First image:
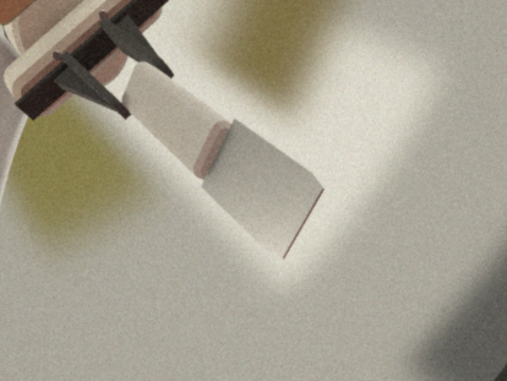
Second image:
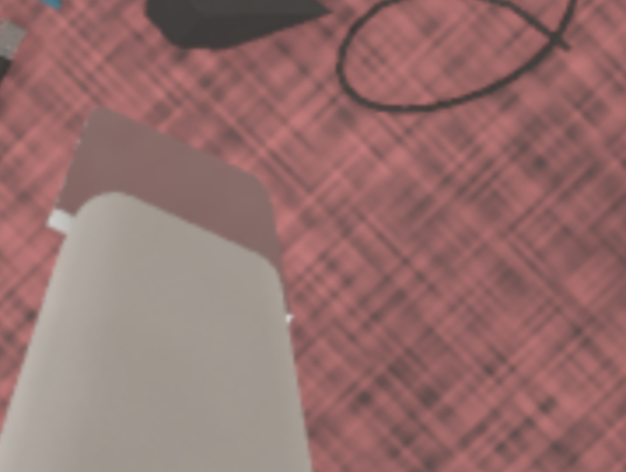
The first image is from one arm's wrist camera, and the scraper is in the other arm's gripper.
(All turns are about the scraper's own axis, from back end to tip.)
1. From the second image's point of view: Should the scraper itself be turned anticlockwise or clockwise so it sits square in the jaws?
anticlockwise
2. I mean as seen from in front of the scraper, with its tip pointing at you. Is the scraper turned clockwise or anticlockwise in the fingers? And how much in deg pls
25° anticlockwise
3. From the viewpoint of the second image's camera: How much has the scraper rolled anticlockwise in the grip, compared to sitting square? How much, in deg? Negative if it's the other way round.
-25
